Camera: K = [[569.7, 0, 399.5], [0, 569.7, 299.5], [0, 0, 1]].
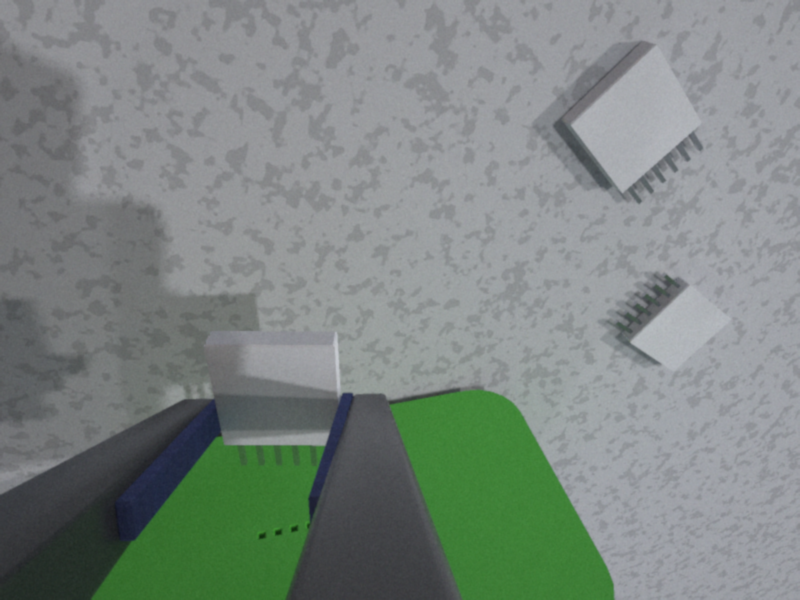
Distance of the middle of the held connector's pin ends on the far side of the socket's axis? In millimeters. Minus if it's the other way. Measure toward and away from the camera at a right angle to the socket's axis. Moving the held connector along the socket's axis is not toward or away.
0
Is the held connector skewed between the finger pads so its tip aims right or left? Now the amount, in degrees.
Left, 3 degrees
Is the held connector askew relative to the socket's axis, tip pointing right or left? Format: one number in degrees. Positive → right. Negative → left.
-3
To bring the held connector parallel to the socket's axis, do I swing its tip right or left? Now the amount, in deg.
Right, 3 degrees
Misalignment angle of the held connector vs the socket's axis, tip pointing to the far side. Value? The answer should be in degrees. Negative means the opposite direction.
-1
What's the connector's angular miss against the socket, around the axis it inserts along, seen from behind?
13 degrees clockwise
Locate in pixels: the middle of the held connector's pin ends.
[288, 463]
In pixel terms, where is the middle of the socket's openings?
[301, 526]
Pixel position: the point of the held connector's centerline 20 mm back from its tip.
[278, 387]
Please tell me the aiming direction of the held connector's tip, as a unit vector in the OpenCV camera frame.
[-0.01, 0.85, 0.53]
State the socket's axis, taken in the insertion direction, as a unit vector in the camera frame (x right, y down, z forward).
[0.04, 0.82, 0.57]
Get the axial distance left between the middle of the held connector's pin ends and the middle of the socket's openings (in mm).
21 mm
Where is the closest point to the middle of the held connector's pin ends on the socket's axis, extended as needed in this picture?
[287, 463]
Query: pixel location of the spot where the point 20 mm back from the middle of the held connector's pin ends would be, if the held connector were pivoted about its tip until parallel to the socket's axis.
[271, 390]
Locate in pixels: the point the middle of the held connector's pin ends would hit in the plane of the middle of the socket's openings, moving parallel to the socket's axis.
[302, 526]
